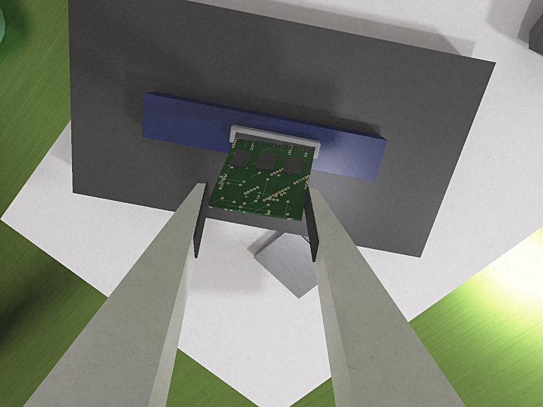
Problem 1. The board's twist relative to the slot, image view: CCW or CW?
CCW

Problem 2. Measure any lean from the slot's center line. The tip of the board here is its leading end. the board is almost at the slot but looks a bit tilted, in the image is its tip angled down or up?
its tip is angled up.

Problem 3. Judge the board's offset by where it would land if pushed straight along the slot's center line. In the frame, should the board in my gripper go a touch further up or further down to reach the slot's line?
down

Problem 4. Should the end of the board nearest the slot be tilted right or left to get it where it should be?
left

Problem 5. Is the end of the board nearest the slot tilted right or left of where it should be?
right

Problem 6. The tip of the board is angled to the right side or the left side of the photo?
It is angled to the right side.
